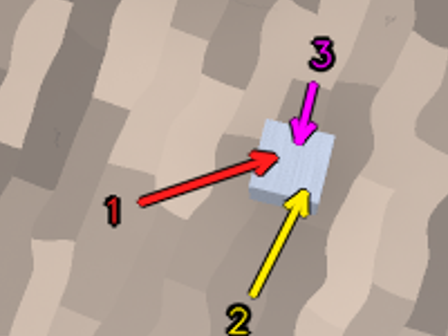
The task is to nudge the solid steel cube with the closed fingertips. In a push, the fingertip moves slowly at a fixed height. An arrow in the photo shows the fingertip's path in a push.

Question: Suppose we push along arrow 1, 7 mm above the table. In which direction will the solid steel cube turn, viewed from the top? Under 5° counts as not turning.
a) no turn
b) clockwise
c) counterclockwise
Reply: b

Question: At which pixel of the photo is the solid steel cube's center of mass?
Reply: [291, 167]

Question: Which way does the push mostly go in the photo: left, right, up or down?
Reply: right

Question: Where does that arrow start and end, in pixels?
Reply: From [141, 202] to [273, 157]
